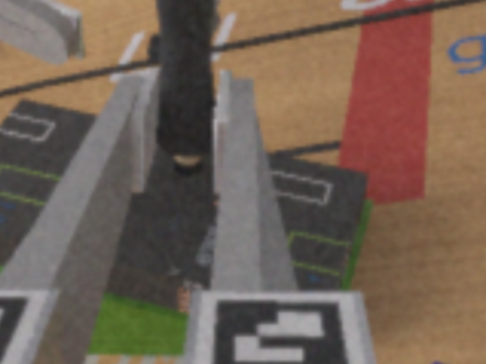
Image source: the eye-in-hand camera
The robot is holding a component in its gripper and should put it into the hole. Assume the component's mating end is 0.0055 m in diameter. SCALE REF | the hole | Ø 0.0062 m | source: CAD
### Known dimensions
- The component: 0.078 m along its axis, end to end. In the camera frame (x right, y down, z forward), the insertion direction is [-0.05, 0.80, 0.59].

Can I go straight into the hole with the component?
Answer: Yes. It's lined up and straight, so guide it straight in.
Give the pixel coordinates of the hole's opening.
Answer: (189, 166)
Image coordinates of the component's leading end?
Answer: (189, 155)
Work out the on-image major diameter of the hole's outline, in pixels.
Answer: 31
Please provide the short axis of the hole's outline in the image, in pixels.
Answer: 21
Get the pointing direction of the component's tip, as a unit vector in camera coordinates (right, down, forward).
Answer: [-0.05, 0.80, 0.59]
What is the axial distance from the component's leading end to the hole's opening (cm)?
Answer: 0.29
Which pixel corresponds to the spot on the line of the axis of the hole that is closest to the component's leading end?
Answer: (189, 155)
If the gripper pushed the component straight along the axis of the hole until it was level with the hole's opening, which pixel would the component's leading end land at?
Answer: (189, 166)
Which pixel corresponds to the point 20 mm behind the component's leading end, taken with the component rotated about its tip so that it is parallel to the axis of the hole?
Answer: (187, 75)
